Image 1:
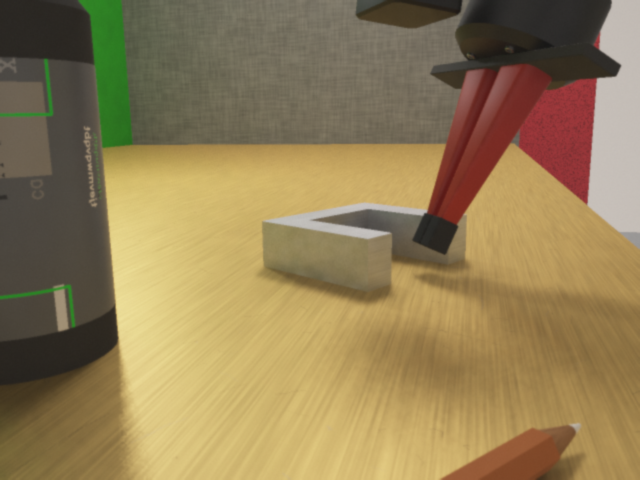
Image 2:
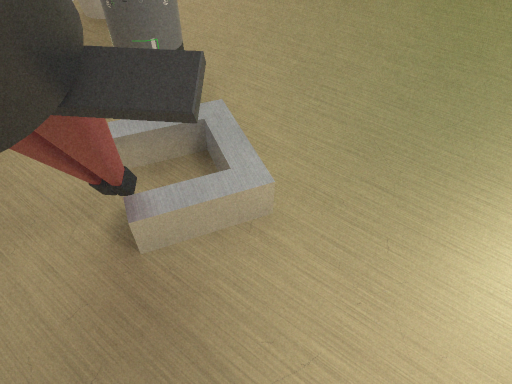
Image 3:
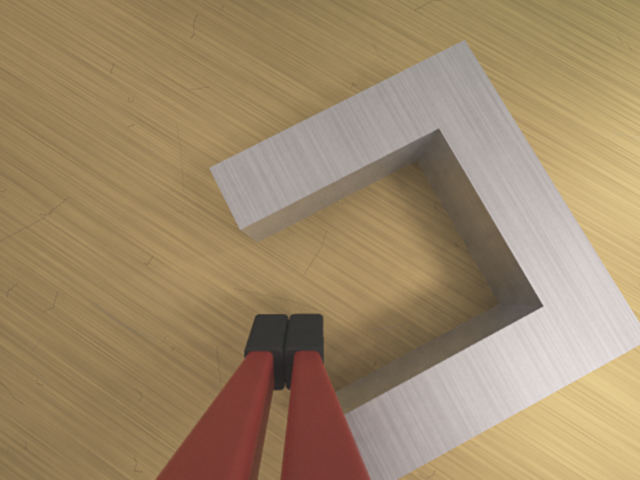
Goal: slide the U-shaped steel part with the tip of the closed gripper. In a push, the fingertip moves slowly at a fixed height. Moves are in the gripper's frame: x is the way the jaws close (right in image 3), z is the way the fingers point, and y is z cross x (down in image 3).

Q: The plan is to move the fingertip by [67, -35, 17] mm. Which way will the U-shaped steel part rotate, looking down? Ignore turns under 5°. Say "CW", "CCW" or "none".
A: none

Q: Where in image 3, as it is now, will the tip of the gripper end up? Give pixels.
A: [521, 191]

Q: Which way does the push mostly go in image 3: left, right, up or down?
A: right

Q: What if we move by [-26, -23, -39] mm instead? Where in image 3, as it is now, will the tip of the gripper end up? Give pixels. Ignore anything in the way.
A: [111, 340]

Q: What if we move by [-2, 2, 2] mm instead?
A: [283, 334]
